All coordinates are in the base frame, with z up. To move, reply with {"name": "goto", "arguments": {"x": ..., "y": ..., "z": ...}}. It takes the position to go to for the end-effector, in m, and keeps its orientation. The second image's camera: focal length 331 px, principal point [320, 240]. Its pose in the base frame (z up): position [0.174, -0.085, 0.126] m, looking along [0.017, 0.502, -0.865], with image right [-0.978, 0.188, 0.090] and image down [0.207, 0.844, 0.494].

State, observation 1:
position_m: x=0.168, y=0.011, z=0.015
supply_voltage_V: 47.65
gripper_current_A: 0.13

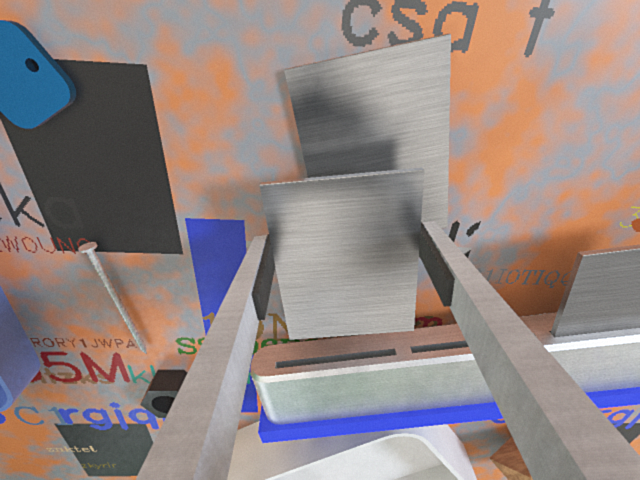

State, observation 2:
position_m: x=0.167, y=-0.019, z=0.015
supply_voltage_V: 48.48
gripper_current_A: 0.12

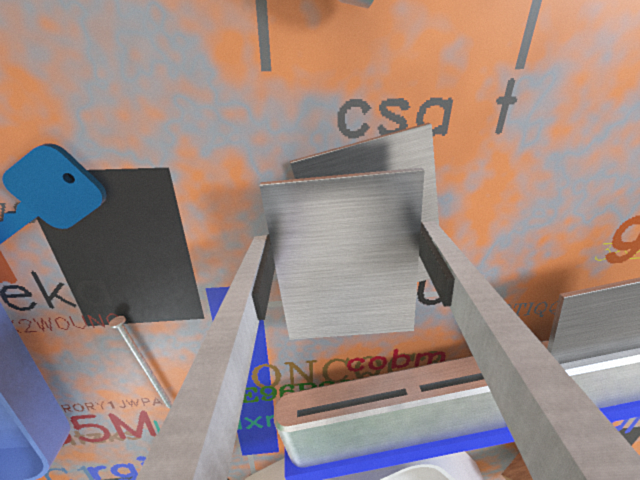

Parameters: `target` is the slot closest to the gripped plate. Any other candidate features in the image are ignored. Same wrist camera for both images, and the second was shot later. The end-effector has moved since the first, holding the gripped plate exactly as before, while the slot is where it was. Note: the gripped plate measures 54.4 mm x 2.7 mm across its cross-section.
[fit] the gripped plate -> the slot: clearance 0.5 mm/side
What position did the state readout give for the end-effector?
x=0.167, y=-0.019, z=0.015

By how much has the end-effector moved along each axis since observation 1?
x=-0.001, y=-0.030, z=0.000

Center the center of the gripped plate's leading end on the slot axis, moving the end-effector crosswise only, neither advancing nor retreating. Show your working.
Now at x=0.167, y=-0.019, z=0.015
Move by x=0.007, y=0.000, z=0.004
x: 0.167 + 0.007 = 0.174
y: -0.019 + 0.000 = -0.019
z: 0.015 + 0.004 = 0.019
=> {"name": "goto", "arguments": {"x": 0.174, "y": -0.019, "z": 0.019}}

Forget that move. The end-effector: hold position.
{"name": "goto", "arguments": {"x": 0.167, "y": -0.019, "z": 0.015}}
